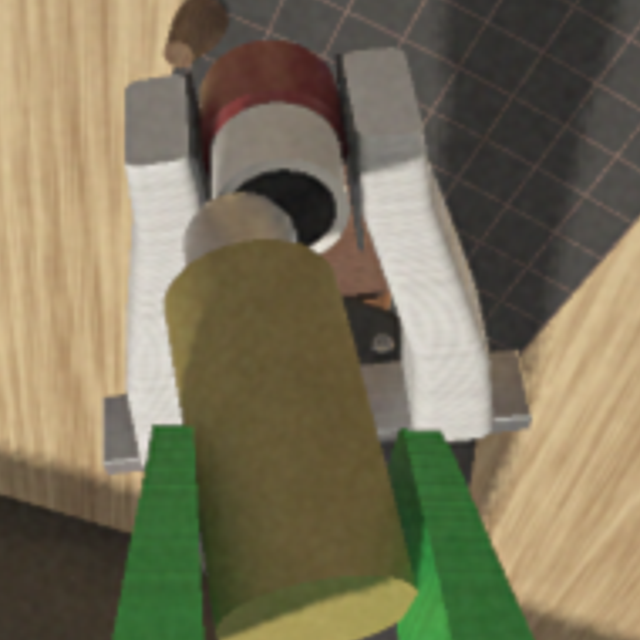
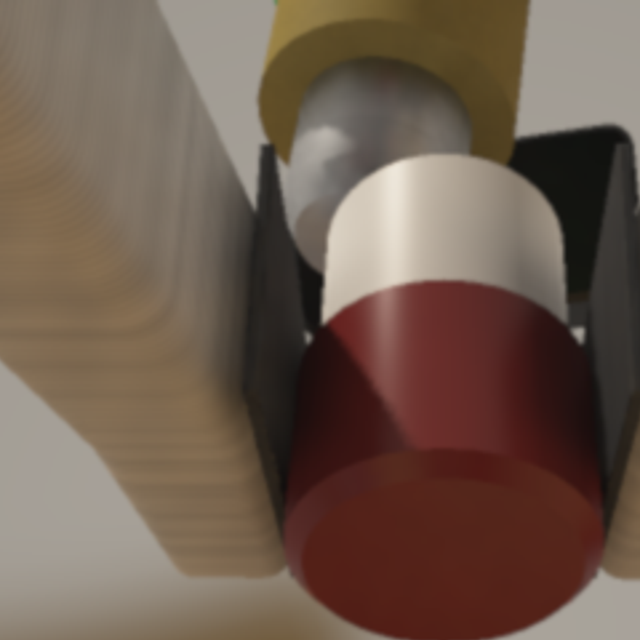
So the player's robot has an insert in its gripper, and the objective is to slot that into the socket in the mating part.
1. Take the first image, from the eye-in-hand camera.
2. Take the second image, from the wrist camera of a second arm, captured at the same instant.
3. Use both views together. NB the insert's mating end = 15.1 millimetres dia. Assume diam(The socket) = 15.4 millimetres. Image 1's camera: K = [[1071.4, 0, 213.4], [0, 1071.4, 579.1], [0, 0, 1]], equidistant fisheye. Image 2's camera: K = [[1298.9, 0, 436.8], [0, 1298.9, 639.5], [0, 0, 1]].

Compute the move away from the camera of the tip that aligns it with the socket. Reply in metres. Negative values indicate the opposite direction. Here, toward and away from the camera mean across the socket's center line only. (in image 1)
+0.0016
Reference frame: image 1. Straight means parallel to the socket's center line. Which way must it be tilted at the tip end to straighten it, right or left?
right
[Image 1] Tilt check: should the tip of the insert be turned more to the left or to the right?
right
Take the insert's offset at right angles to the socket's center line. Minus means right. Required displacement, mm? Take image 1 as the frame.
-6.6 mm
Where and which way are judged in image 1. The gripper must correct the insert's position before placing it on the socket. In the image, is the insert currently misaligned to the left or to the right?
To the left
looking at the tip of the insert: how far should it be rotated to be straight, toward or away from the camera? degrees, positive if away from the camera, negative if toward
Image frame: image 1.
+10°
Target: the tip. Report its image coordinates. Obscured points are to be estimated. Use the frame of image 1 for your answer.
[234, 223]
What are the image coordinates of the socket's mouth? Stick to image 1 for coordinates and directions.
[281, 212]
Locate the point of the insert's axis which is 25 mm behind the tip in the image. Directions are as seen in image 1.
[267, 374]
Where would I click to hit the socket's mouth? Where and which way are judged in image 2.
[444, 253]
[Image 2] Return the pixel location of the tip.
[367, 243]
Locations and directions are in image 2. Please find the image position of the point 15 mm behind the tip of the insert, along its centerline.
[389, 105]
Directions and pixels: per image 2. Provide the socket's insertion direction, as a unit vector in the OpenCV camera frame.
[-0.01, 0.84, -0.54]
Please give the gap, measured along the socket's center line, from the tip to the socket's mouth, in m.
0.0036
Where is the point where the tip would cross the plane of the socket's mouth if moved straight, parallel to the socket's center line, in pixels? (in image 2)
[365, 272]
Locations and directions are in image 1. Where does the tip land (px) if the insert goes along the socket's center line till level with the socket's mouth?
[233, 207]
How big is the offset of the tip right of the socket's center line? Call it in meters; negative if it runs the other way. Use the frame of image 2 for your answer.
-0.0064
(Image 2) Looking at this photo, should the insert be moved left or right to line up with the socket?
It should be moved right.
